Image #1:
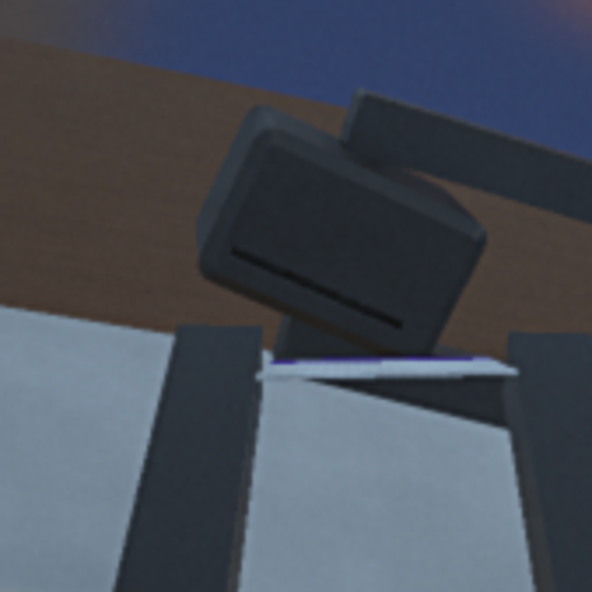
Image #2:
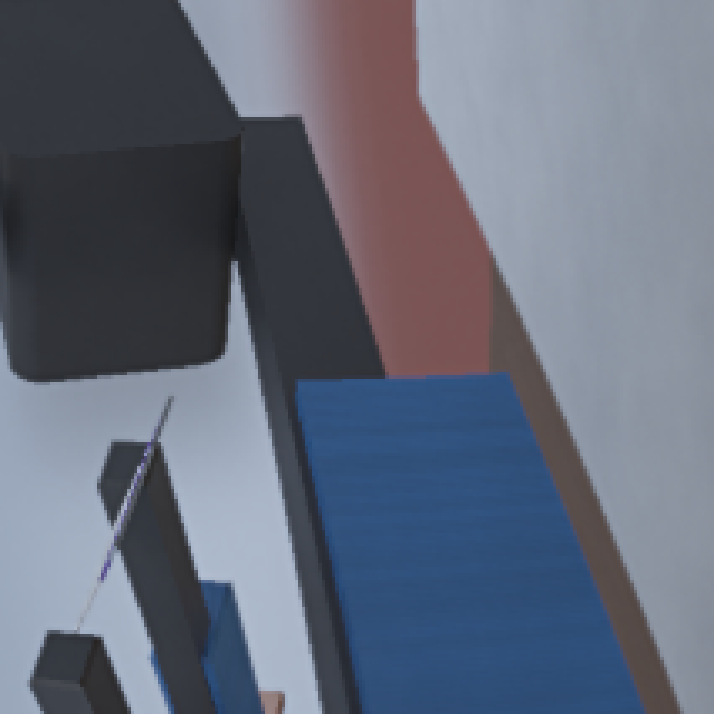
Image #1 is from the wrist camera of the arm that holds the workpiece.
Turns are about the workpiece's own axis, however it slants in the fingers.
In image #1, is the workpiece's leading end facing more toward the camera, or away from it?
away
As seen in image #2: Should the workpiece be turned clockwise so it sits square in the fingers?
no
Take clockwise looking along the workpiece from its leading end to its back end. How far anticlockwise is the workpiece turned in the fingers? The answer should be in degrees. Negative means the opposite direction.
-2
